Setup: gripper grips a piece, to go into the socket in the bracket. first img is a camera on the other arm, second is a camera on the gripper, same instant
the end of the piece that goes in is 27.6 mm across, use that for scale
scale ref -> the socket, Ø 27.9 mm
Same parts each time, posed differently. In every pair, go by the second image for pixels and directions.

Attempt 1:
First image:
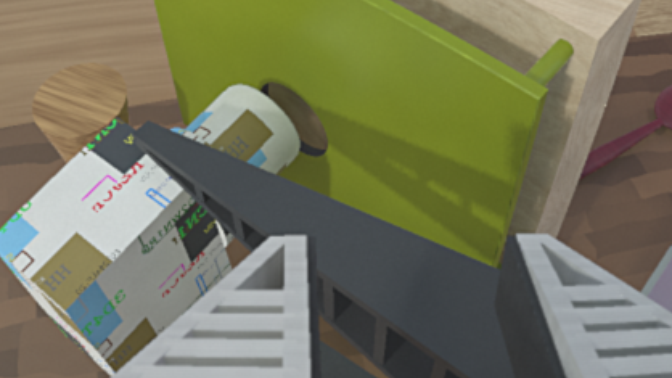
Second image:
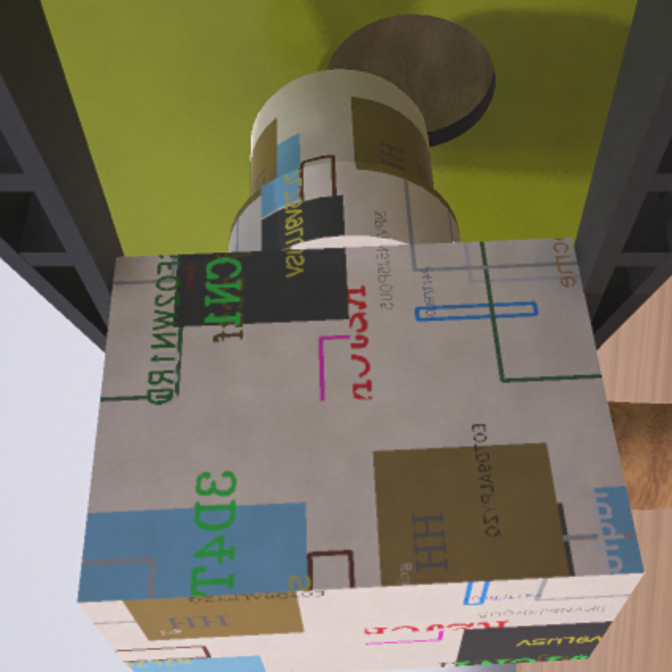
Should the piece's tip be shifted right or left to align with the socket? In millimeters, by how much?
Right, 11.3 mm

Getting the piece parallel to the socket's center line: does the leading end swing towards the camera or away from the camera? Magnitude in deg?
Towards, 3 degrees
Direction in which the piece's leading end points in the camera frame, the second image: [-0.06, -0.86, 0.51]

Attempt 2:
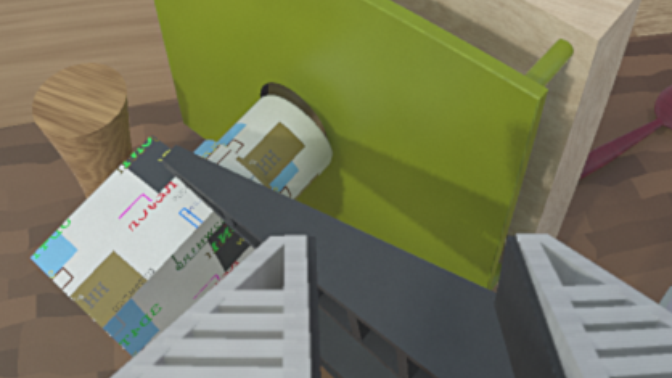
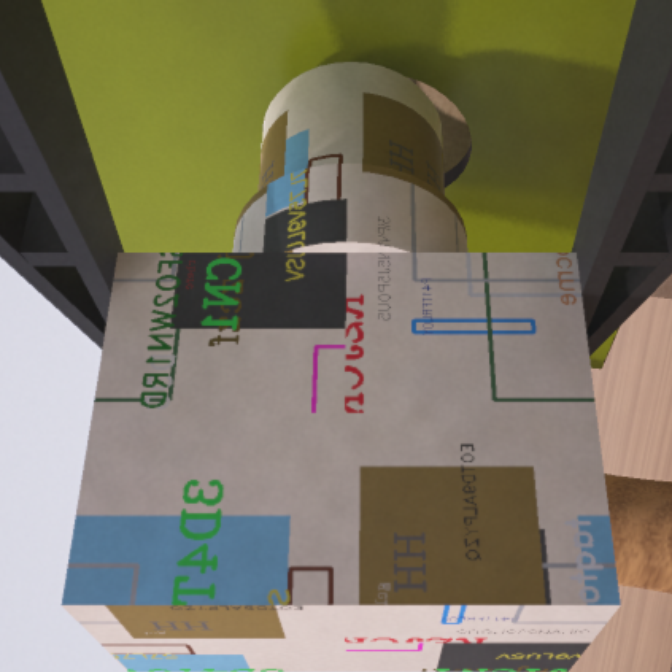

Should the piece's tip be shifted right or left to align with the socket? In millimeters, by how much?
Right, 5.5 mm

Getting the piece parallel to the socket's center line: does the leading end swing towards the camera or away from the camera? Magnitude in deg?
Towards, 2 degrees
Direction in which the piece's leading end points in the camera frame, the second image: [0.00, -0.89, 0.46]

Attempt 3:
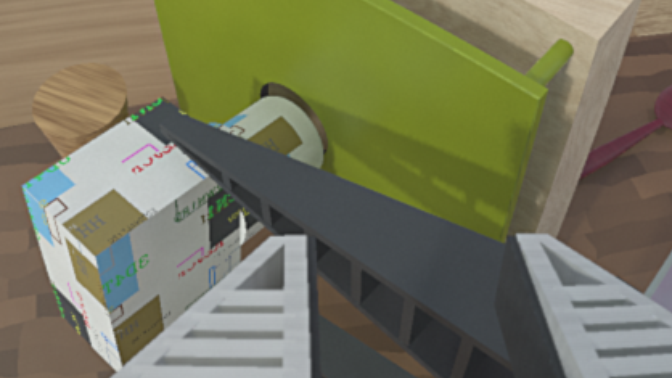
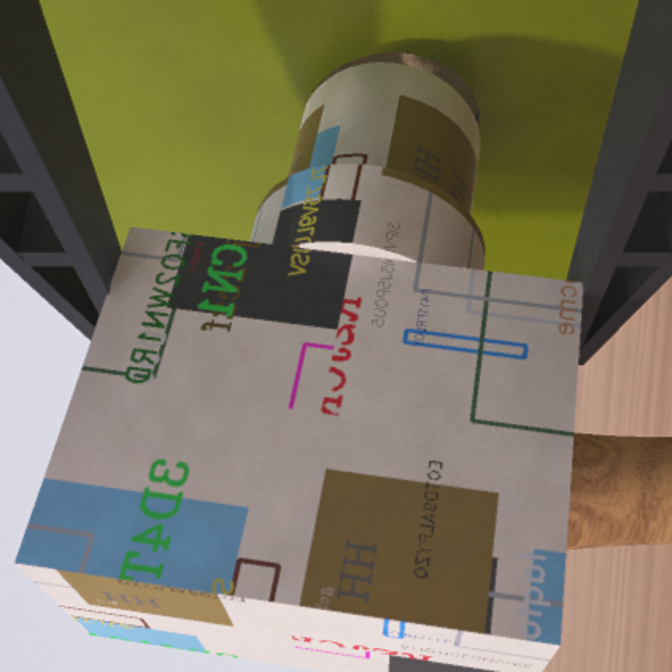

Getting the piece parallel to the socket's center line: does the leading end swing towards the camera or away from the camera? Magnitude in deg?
0 degrees
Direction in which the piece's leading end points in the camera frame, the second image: [0.15, -0.88, 0.45]

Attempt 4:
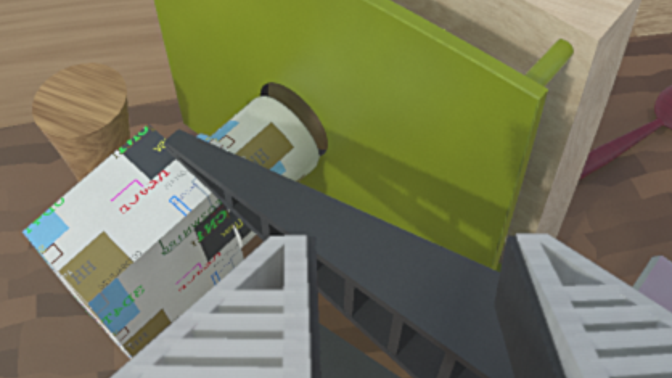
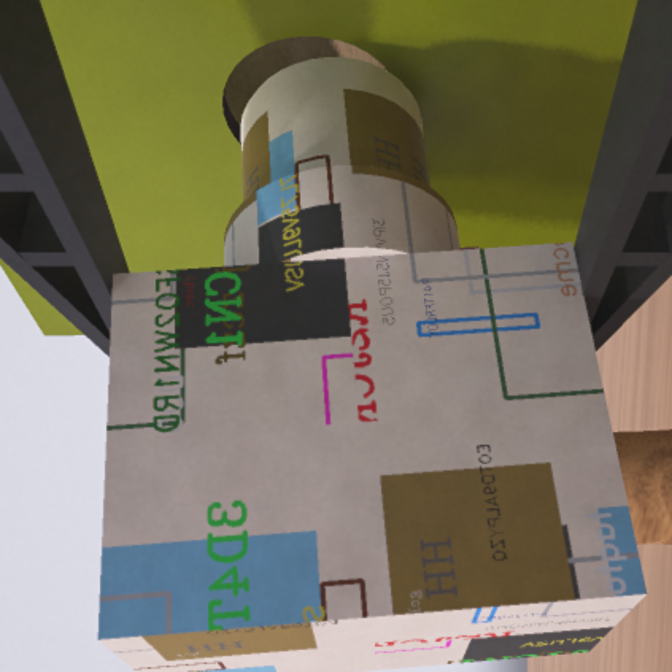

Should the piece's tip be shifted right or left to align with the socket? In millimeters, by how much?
Left, 2.8 mm

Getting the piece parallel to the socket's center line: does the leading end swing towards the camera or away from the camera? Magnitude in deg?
Away, 2 degrees
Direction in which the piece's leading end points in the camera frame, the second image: [-0.08, -0.90, 0.42]
